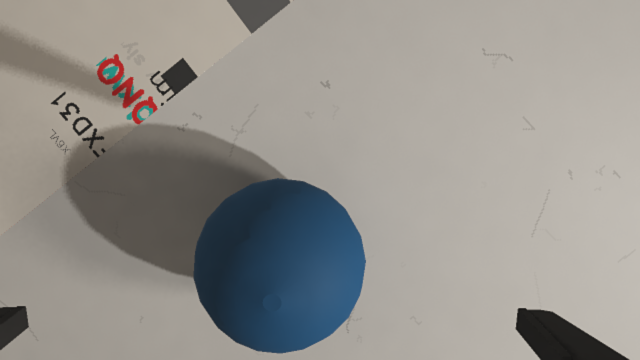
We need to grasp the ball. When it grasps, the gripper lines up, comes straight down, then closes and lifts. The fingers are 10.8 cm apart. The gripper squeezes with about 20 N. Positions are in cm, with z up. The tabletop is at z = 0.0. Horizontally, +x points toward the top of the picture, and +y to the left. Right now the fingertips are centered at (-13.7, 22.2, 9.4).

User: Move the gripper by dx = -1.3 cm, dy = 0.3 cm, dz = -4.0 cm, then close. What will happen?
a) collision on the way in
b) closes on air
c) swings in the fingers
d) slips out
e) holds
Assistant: d

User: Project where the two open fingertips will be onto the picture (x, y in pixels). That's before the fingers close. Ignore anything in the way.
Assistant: (106, 288) and (448, 290)

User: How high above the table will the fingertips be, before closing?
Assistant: 5.4 cm

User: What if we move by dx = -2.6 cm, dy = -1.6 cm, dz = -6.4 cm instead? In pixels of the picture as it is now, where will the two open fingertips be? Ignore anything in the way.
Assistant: (191, 292) and (478, 294)

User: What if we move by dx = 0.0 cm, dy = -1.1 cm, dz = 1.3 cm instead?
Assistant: (45, 348) and (601, 350)

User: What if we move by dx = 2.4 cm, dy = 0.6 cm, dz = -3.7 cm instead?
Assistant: (77, 175) and (445, 177)

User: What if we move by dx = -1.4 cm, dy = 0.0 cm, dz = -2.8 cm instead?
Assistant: (96, 312) and (469, 314)

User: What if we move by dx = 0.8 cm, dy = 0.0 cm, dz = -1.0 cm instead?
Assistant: (51, 263) and (500, 265)
